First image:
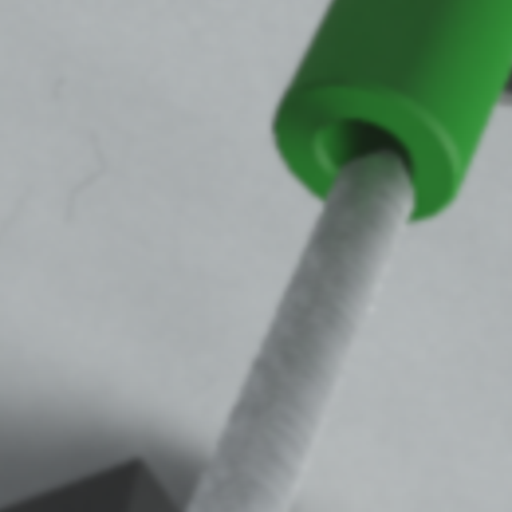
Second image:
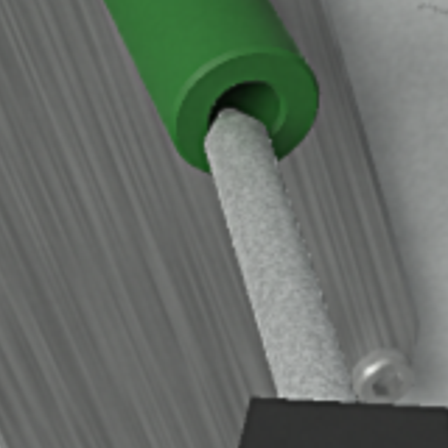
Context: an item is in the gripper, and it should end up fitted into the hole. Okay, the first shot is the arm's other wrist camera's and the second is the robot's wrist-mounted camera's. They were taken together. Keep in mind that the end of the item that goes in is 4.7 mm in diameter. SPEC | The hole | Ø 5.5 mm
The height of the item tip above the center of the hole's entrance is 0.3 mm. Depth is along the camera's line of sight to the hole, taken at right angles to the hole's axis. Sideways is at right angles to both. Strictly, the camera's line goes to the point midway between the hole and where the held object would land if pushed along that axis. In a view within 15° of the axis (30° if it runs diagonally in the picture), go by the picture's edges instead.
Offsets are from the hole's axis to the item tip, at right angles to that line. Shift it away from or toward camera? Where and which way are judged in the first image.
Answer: Away
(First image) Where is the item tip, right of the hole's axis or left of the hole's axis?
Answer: Right
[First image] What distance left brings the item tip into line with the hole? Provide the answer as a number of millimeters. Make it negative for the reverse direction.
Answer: 1.4
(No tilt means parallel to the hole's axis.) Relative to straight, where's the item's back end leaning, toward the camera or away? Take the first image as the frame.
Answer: It's leaning toward the camera.
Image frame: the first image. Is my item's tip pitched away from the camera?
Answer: Yes.
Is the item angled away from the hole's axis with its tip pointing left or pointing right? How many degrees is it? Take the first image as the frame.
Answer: Left, 1 degree
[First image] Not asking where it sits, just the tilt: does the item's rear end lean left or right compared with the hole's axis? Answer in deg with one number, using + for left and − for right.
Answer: -1
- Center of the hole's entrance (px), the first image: (364, 156)
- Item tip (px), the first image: (387, 161)
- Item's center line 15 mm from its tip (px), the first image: (315, 330)
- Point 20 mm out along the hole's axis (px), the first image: (246, 410)
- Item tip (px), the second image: (228, 116)
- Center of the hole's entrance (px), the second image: (247, 115)
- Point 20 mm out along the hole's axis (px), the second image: (336, 278)
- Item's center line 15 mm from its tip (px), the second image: (271, 252)
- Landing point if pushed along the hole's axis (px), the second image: (227, 114)
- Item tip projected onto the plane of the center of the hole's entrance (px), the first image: (388, 158)
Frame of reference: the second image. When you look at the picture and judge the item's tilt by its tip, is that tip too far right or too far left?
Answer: The tip is too far right.
